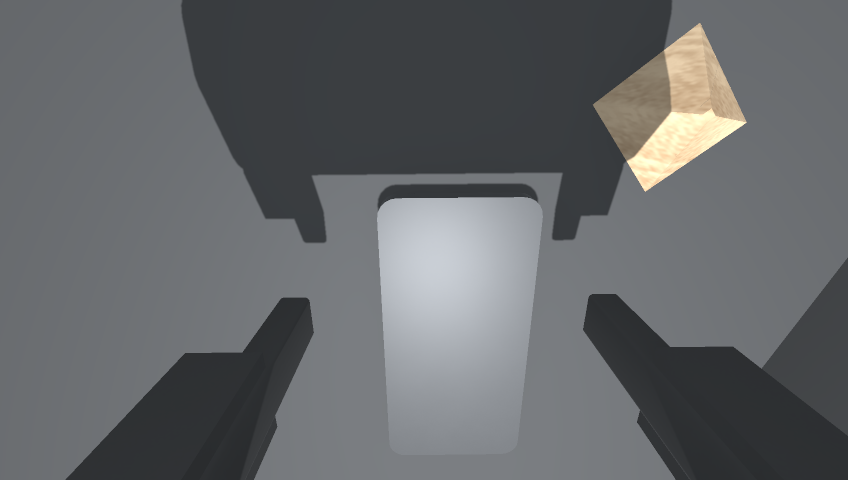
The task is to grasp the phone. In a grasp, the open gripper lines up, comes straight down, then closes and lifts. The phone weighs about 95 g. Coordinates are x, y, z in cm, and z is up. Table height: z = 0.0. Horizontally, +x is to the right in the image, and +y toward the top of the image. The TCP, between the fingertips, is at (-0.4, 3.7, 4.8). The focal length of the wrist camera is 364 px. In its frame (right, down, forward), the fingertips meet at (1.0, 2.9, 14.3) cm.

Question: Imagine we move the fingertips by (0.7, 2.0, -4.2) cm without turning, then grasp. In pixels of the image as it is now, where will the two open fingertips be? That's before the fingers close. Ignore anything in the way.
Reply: (347, 230) and (568, 228)

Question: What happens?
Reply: It's held firmly, and lifts cleanly.

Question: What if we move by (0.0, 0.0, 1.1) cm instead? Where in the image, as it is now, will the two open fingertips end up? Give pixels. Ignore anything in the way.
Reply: (304, 331) and (596, 327)

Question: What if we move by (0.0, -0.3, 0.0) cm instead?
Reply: (313, 321) and (582, 318)

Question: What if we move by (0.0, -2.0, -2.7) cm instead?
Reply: (333, 319) and (554, 316)
